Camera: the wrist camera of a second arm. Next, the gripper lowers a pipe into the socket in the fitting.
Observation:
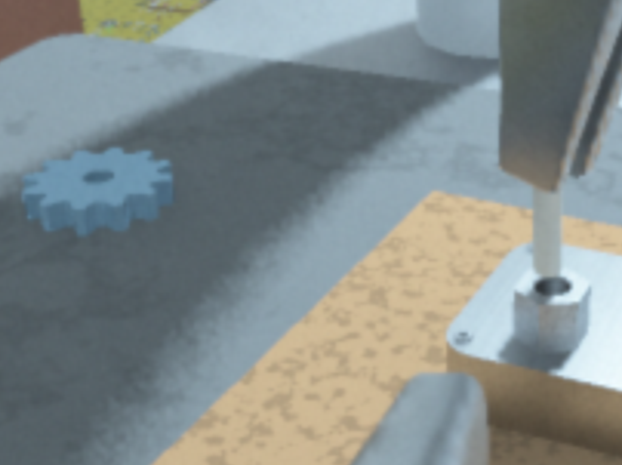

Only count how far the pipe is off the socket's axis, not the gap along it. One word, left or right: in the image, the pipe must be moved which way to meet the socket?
right
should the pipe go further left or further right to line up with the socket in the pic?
further right
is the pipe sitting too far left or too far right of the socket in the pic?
too far left
